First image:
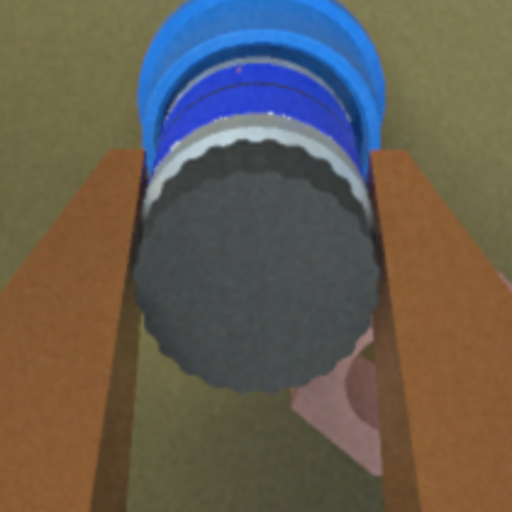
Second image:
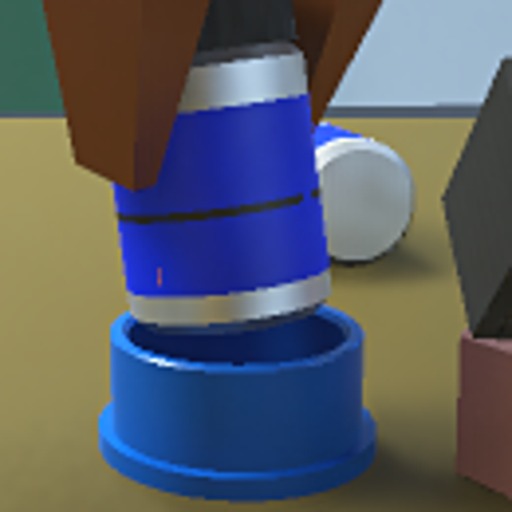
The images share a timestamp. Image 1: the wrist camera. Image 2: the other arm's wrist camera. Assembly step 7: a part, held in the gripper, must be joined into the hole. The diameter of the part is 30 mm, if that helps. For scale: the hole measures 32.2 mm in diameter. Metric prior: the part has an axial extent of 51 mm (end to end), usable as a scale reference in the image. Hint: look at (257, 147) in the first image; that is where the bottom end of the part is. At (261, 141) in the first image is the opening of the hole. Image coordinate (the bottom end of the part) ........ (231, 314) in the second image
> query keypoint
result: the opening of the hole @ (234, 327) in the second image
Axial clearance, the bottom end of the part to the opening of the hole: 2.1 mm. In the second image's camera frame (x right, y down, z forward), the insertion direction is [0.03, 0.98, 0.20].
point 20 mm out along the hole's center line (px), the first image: (261, 205)
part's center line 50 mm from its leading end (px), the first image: (256, 283)
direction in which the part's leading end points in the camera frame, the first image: [0.03, -0.35, 0.93]
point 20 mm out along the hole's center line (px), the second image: (234, 196)
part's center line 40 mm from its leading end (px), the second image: (197, 46)
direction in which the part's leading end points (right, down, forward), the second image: [0.14, 0.99, 0.09]
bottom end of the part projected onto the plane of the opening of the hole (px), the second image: (231, 328)
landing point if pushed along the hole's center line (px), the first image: (257, 141)
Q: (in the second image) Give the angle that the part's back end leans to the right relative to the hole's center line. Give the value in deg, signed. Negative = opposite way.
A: -7
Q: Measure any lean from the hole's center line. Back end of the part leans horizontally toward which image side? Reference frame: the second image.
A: Left
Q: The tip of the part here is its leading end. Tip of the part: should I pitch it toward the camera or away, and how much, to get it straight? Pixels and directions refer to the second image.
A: Away, 6°
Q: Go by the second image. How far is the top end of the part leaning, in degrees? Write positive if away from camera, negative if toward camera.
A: +6°
